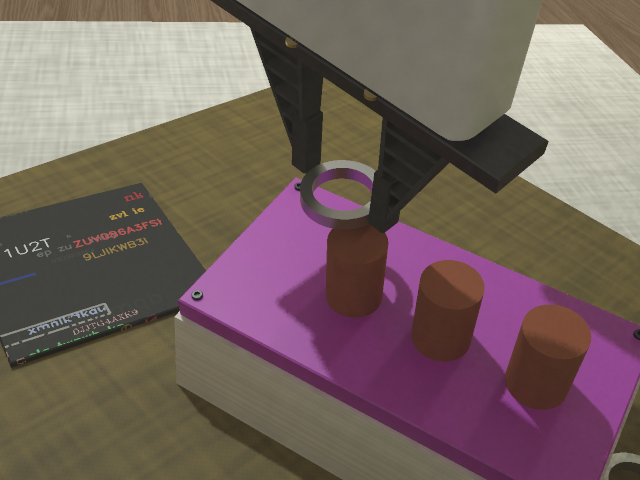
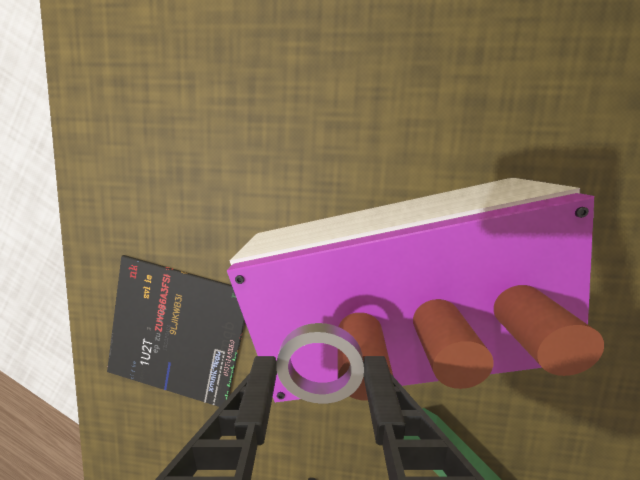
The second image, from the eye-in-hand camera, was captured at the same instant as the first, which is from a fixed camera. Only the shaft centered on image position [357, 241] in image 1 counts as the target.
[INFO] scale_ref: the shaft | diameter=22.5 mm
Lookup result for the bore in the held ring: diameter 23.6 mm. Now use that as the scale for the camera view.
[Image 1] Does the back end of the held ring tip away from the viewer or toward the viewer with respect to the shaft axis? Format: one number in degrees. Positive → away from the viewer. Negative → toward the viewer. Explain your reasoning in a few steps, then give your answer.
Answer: If it were straight, the held ring would be seen about 46° from end-on
It's seen about 46° from end-on
Its back end leans 46 - 46 = 0°
=> 0

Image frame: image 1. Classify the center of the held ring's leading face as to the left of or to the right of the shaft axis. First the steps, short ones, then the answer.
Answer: Leading end at (342, 199), shaft at (357, 241)
Gap along the axis ≈ 1.8 mm
Pushed straight on, it lands at (342, 202)
Its miss has a component of 17.3 px to the left
Scale that way ≈ 2.67 px/mm
Offset = 17.3 / 2.67 = 6.5 mm
=> Left

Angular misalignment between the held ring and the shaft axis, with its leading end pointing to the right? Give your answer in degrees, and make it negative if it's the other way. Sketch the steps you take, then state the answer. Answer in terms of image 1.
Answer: Leading end at (342, 199)
10 mm back along its center line: (343, 180)
If it were straight, that would be at (343, 180)
The difference has a component of 0.0 px to the left
At about 2.68 px/mm, that's 0.0 / 2.68 = 0.0 mm
Its back end leans asin(0.0 / 10) = 0° that way
=> 0

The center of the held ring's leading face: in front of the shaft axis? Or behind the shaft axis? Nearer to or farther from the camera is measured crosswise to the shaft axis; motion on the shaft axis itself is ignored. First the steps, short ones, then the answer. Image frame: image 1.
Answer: Image 1: leading end at (342, 199), shaft at (357, 241)
Image 2: leading end at (320, 358), shaft at (365, 379)
Let g be the gap along the axis, d the offset away from image 1's camera, and s the offset to the right in image 1
s ≈ -6.5 mm
In image 1 it looks 15.6 mm out along the axis: 0.68 g + 0.73 d + 0.01 s = 15.6
In image 2 it looks -8.0 mm out along the axis: 0.7 g - 0.6 d - 0.39 s = -8.0
Solving: g = 1.9 mm, d = 19.7 mm
=> Behind
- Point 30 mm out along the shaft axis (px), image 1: (361, 180)
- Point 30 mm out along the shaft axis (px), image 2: (374, 457)
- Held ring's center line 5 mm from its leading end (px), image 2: (319, 368)
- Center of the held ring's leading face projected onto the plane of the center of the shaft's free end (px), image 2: (320, 355)

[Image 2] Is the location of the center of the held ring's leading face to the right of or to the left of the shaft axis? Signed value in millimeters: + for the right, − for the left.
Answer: -17.5

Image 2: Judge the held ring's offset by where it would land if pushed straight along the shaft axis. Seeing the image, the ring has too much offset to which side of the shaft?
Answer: The left
